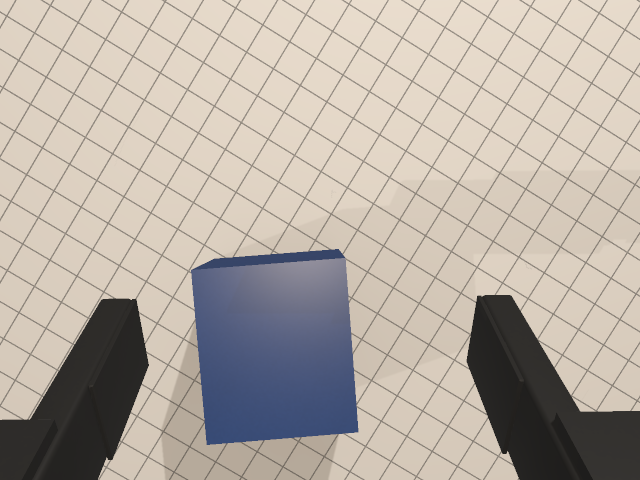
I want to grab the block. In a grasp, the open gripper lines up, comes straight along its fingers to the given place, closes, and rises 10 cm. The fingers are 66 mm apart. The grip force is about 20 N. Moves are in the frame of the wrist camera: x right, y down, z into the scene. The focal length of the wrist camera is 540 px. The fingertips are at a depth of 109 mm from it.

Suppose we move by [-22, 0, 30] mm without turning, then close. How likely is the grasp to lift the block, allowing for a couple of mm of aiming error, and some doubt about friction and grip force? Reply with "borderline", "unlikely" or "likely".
borderline

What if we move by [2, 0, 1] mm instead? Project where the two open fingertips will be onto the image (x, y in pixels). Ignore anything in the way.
[154, 332] and [480, 328]

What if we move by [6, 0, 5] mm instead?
[178, 328] and [492, 325]
